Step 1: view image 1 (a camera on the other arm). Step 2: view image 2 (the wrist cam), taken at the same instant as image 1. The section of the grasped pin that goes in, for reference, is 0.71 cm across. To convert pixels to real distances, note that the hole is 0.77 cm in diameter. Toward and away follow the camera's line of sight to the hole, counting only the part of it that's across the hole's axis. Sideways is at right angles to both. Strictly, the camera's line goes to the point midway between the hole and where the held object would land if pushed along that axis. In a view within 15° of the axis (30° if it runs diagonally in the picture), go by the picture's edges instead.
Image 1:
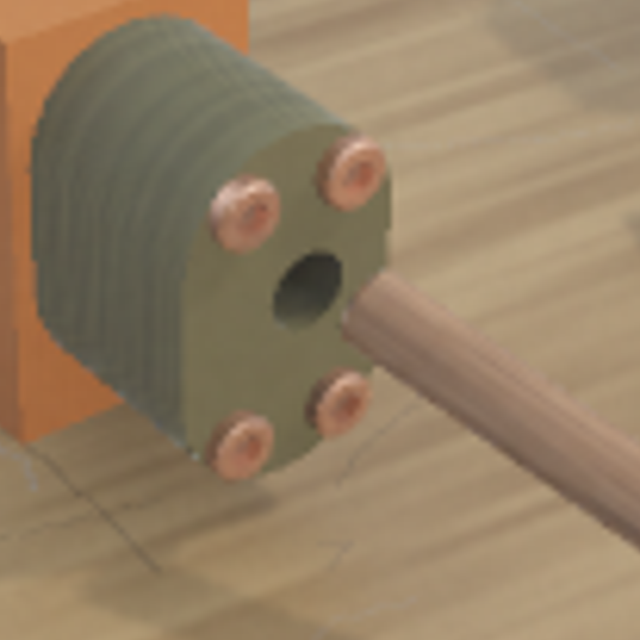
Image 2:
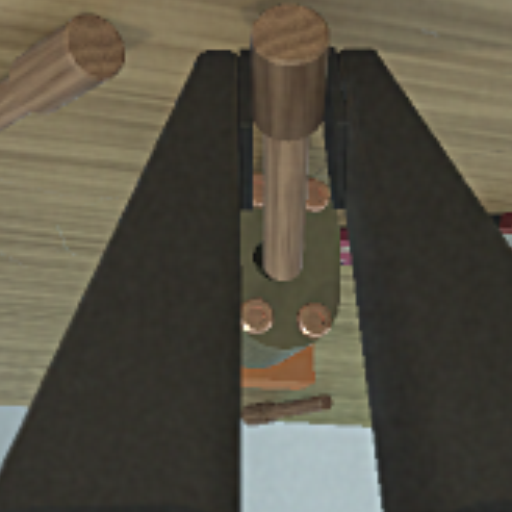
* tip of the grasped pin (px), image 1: (362, 301)
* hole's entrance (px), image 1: (307, 291)
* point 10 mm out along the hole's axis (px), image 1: (382, 346)
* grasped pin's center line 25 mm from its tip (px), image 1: (604, 472)
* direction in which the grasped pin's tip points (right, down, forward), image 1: [-0.75, -0.58, 0.33]
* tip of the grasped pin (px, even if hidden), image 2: (282, 264)
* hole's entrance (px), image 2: (273, 258)
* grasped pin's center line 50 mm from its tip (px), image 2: (288, 98)
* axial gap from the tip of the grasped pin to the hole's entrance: 0.0071 m
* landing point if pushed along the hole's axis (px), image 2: (272, 273)
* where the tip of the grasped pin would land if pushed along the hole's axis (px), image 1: (309, 263)
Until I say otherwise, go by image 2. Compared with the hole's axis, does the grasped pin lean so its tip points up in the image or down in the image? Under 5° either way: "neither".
down
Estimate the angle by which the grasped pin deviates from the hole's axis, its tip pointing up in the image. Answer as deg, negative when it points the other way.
-14
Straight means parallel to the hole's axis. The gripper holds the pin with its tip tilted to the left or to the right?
The tip is tilted to the right.
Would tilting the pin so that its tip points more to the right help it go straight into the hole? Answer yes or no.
no
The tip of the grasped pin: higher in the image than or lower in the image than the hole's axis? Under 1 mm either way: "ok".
lower
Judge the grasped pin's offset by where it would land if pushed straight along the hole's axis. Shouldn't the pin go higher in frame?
Yes
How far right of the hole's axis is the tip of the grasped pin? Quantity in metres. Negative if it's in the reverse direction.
-0.0001
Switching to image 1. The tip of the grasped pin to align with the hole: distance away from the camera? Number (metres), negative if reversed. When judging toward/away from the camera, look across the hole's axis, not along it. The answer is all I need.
0.0020
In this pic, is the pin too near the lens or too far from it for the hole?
Too near
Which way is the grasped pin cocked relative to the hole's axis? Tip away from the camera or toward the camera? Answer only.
toward
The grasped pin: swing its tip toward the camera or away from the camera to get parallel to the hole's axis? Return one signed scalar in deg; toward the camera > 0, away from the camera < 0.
-20
